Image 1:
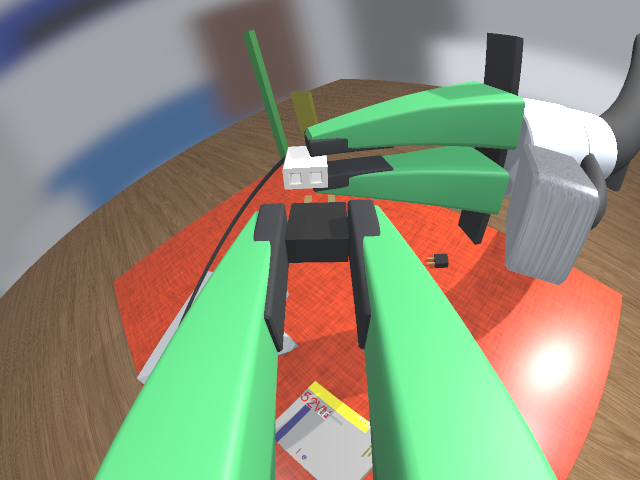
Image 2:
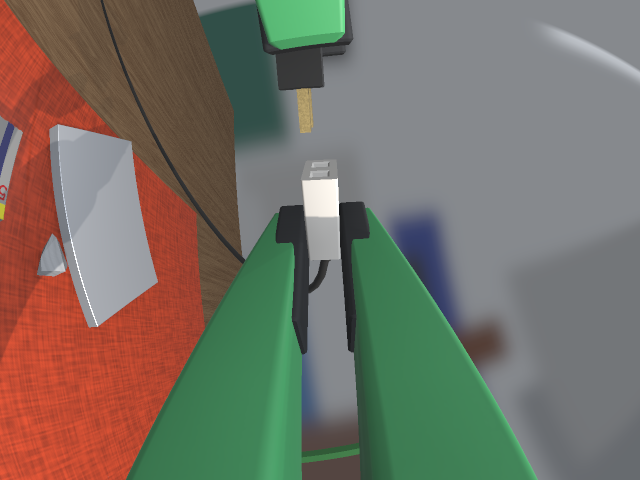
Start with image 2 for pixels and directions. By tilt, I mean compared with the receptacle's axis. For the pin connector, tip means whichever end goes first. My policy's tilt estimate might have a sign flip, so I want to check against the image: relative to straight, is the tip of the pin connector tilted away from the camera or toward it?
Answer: The tip is tilted toward the camera.

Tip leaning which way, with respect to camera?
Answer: Toward the camera.

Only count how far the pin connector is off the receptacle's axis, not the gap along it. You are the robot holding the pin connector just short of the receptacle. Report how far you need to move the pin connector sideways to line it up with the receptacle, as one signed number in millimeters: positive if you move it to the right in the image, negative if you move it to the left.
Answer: +3 mm

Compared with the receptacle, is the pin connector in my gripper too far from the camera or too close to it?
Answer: It's too close to the camera.

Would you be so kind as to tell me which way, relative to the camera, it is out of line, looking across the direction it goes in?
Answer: Toward the camera
